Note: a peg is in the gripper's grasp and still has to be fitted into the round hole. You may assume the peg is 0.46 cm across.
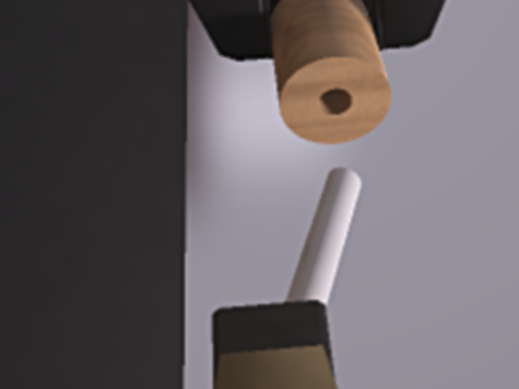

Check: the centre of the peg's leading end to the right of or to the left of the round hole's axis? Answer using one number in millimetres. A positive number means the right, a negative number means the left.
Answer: -0.8
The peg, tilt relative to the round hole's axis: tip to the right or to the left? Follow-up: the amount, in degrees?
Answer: 21° right
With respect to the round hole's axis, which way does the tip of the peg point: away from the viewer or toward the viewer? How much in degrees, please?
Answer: 5° away
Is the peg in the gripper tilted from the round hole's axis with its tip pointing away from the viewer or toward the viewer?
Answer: away
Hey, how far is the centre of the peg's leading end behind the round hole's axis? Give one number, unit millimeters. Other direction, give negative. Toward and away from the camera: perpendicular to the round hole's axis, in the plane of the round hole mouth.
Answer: -2.0
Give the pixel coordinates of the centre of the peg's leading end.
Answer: [345, 177]
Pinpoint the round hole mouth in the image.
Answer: [335, 102]
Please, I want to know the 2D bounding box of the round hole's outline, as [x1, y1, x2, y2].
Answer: [318, 88, 352, 115]
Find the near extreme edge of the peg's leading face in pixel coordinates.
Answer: [343, 167]
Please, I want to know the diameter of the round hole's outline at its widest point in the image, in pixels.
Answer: 35
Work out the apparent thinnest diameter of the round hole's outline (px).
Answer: 26
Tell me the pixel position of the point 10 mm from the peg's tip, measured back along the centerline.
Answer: [327, 234]
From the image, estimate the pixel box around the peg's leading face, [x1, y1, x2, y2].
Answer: [333, 167, 357, 186]
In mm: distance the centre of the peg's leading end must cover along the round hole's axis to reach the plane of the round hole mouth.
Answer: 17.0 mm
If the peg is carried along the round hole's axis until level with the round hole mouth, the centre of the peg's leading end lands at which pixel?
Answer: [328, 93]
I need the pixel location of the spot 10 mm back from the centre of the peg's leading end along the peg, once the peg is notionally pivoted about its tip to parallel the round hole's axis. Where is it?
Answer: [357, 237]
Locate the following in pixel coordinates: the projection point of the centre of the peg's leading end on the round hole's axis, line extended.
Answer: [353, 186]
